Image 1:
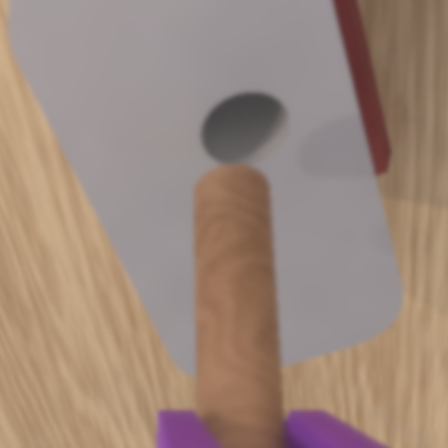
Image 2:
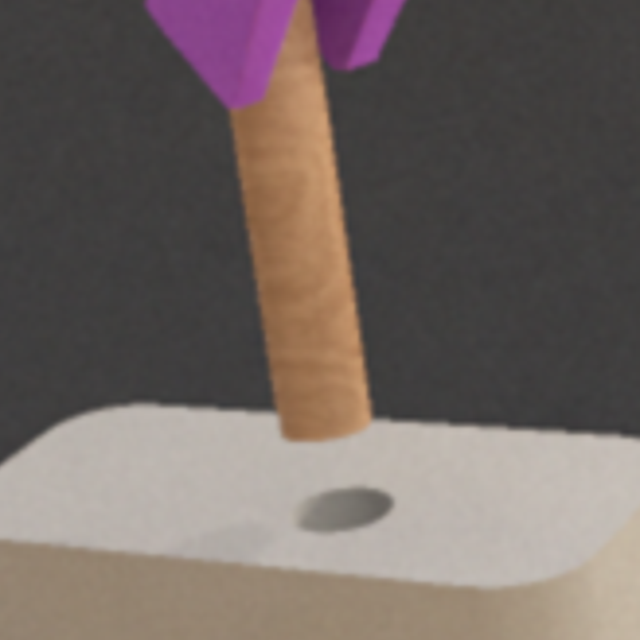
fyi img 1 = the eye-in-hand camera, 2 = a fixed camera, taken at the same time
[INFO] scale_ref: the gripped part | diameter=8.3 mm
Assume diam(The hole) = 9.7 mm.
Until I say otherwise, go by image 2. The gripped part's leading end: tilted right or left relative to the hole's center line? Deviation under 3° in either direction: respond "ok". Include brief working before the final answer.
Leading end at [325, 428]
30 mm back along its center line: [276, 100]
If it were straight, that would be at [274, 109]
The difference has a component of 3.4 px right
At about 11.63 px/mm, that's 3.4 / 11.63 = 0.3 mm
Its back end leans asin(0.3 / 30) = 1° that way, so its leading end points left
=> ok

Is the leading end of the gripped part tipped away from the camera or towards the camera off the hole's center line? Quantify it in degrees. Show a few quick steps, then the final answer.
If it were straight, the gripped part would be seen about 68° from end-on
It's seen about 74° from end-on
Its back end leans 74 - 68 = 6° away from the camera, so its leading end points towards the camera
=> 6° towards

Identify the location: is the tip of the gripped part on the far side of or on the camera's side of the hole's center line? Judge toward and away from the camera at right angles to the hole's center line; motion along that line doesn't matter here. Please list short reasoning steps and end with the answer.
Image 2: leading end at [325, 428], hole at [341, 509]
Image 1: leading end at [231, 192], hole at [244, 130]
Let g be the gap along the axis, d the offset away from image 2's camera, and s the offset to the right in image 2
s ≈ -0.2 mm
In image 2 it looks 7.5 mm out along the axis: 0.92 g + 0.4 d = 7.5
In image 1 it looks -2.6 mm across the axis (right is positive): -0.78 d - 0.63 s = -2.6
Solving: g = 6.6 mm, d = 3.5 mm
=> Far side

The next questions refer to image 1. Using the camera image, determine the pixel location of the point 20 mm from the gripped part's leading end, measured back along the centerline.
[237, 338]

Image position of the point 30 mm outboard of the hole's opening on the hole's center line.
[282, 329]

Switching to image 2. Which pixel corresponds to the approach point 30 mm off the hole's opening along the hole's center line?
[291, 194]

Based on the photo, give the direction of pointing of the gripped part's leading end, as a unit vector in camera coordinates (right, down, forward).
[0.16, 0.93, 0.34]

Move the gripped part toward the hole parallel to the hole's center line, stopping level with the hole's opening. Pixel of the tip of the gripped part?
[336, 494]

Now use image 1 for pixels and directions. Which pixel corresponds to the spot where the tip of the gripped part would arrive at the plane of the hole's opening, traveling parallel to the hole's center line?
[224, 153]
